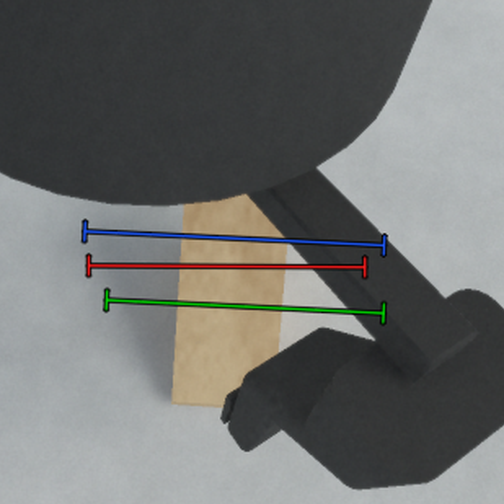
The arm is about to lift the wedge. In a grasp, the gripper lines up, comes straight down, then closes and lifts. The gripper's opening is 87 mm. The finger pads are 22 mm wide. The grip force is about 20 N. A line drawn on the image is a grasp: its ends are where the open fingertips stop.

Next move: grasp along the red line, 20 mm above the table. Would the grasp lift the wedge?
Yes.
